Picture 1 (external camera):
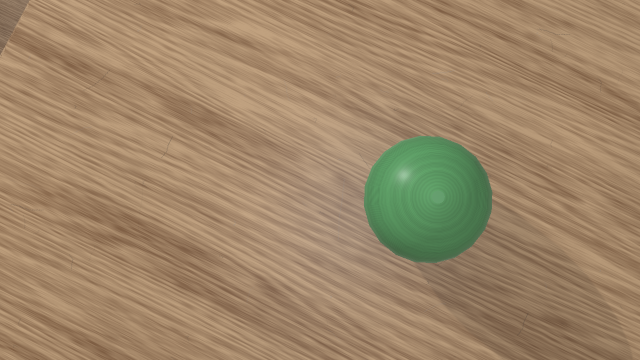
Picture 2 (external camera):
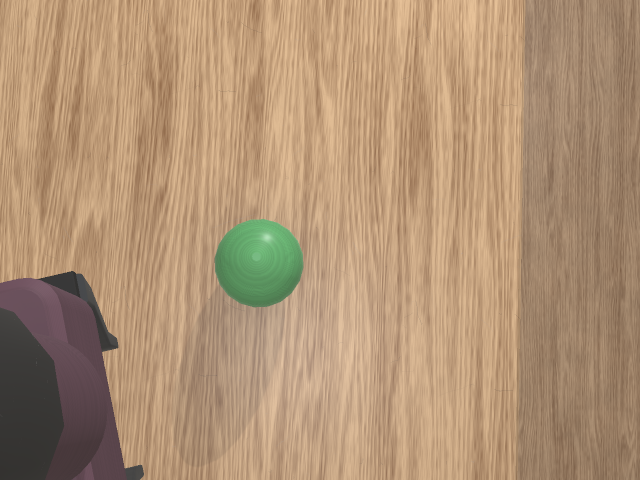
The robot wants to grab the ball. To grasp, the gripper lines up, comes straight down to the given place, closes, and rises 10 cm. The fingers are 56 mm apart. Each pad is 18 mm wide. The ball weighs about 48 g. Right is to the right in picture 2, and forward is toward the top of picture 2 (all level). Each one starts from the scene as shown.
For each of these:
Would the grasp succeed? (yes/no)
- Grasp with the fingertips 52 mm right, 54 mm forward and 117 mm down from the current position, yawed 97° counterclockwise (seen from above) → no
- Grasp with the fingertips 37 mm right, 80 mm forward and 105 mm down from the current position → no
